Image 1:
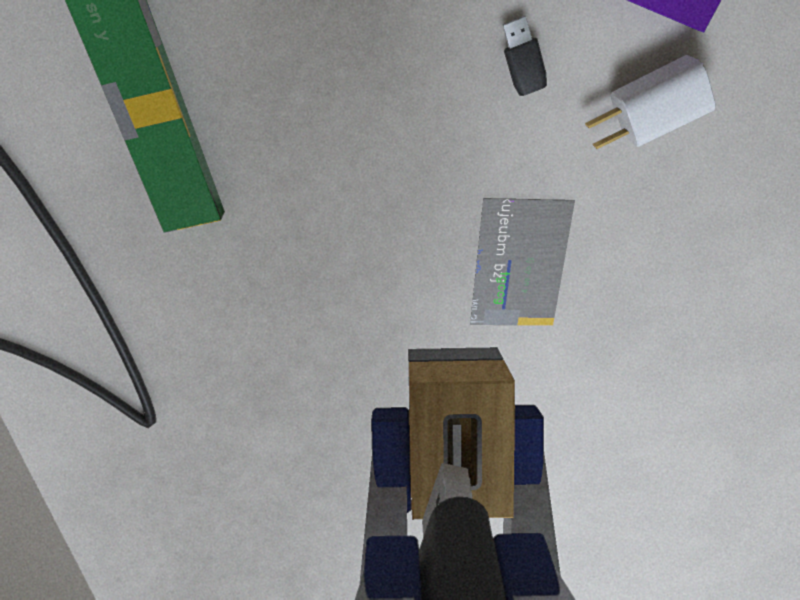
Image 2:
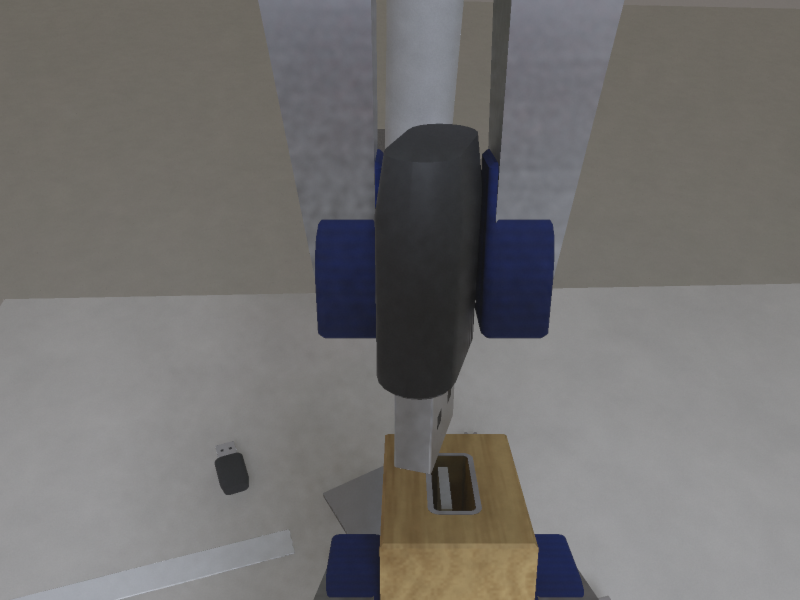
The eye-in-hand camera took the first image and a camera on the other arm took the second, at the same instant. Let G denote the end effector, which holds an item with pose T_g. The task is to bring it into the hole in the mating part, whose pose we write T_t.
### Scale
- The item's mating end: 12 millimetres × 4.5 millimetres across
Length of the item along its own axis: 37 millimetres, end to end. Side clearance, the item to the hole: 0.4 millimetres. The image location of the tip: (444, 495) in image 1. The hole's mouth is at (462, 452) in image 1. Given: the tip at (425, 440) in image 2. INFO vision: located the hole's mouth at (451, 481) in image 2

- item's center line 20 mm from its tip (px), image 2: (429, 296)
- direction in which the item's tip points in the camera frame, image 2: [-0.01, 0.88, 0.47]

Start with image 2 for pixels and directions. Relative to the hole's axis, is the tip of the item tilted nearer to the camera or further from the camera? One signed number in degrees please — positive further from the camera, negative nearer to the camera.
+9

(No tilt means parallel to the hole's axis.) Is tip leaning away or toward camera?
away
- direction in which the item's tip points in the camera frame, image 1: [-0.01, -0.34, 0.94]

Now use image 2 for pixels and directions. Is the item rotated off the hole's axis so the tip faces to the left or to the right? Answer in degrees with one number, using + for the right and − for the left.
-1

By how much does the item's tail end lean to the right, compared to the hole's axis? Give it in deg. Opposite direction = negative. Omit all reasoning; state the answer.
+1
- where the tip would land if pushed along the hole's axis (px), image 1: (441, 472)
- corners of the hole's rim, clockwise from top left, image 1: (447, 418), (477, 417), (477, 486), (447, 486)
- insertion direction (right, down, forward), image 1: [0.00, -0.20, 0.98]
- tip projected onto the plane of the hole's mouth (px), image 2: (424, 498)

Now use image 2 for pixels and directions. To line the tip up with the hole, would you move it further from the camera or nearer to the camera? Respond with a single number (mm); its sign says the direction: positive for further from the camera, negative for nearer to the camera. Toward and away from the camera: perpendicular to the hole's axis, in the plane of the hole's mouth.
+4.0

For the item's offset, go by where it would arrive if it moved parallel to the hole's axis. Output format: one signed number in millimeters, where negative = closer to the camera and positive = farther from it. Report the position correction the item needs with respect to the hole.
4.0

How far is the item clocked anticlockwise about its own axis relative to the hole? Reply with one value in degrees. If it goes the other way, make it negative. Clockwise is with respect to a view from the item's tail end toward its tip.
-16

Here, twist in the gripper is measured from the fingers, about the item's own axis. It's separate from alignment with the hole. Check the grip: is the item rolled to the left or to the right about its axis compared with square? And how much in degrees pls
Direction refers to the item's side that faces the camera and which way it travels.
16° left
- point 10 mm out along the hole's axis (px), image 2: (453, 414)
